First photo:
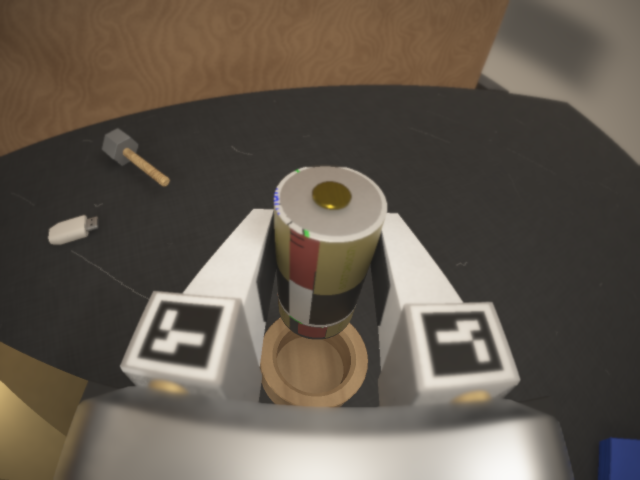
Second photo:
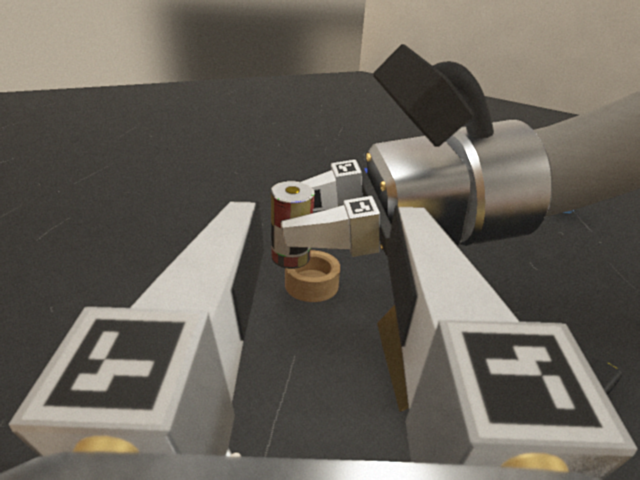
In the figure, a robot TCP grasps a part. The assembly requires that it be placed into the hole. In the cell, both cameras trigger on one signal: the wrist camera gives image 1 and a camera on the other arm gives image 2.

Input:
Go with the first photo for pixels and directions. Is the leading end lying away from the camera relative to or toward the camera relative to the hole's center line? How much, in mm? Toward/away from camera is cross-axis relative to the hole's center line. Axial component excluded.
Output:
Away, 14.4 mm
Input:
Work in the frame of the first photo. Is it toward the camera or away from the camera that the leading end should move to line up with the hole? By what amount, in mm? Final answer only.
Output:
Toward, 14.4 mm
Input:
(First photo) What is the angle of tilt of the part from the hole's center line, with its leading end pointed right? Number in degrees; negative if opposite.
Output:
+4
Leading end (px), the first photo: (315, 305)
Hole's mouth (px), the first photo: (314, 355)
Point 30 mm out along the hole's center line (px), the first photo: (331, 317)
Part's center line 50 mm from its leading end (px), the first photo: (331, 197)
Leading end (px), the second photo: (290, 257)
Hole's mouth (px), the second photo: (312, 265)
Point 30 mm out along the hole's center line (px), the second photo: (314, 227)
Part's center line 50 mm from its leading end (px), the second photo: (292, 191)
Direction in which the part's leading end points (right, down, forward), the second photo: [-0.06, 0.81, 0.58]
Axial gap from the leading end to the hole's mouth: 8.3 mm
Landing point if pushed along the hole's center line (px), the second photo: (290, 267)
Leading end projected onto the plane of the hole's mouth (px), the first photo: (312, 316)
